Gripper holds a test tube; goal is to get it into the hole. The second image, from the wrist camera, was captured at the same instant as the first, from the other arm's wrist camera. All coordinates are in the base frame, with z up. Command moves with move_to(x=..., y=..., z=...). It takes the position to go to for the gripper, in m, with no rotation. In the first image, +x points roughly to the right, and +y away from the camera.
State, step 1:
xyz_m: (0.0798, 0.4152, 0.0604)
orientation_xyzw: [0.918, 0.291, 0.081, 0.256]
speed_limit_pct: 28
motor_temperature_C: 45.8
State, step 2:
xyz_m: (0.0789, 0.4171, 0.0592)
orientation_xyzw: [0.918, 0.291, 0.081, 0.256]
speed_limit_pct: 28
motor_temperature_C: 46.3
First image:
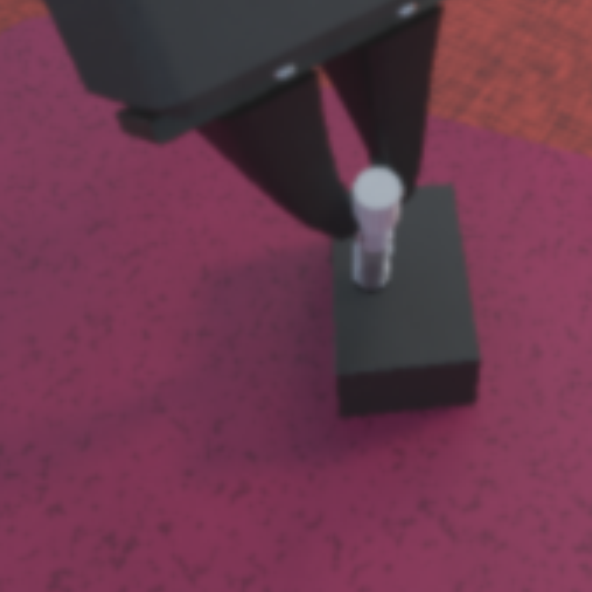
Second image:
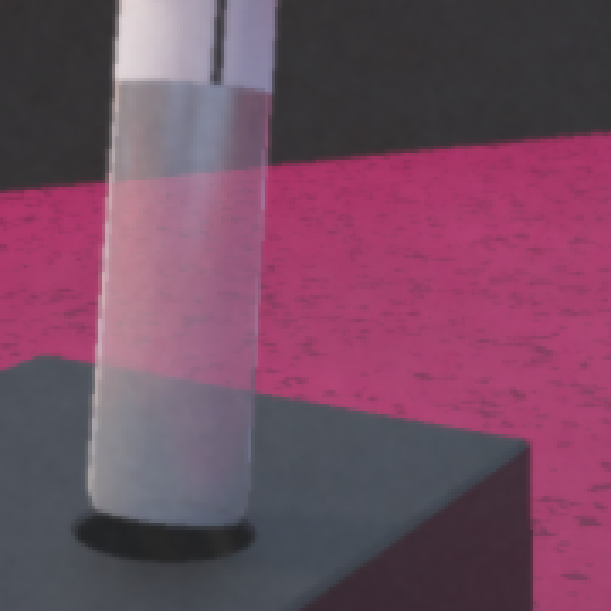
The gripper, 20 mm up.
move_to(x=0.0789, y=0.4171, z=0.0792)
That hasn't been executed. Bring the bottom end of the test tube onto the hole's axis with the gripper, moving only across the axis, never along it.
move_to(x=0.0791, y=0.4171, z=0.0592)
